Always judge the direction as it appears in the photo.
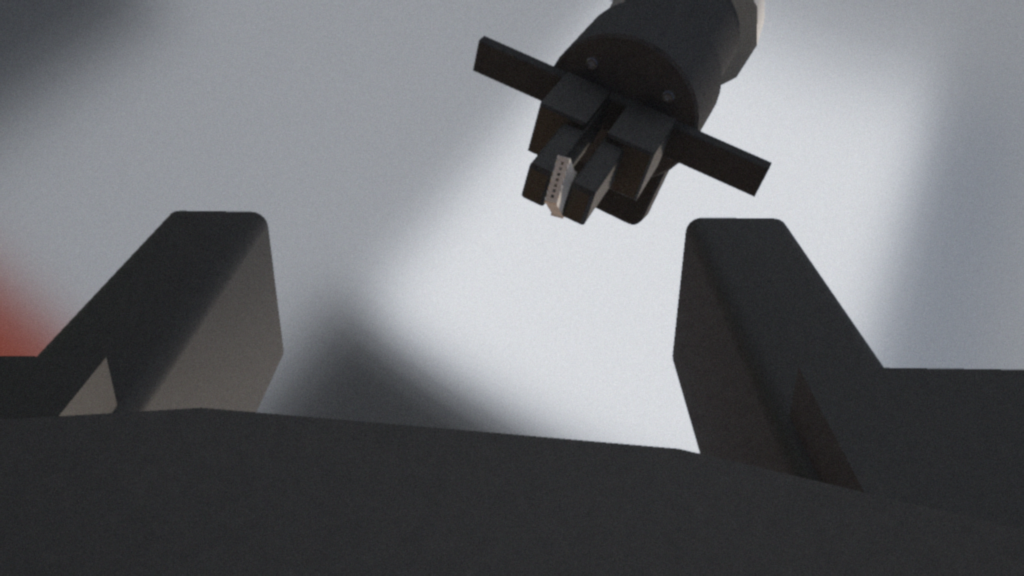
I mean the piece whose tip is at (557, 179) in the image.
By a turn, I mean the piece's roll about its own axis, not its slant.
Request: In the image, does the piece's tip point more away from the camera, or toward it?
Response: Toward
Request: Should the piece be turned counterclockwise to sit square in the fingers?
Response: No
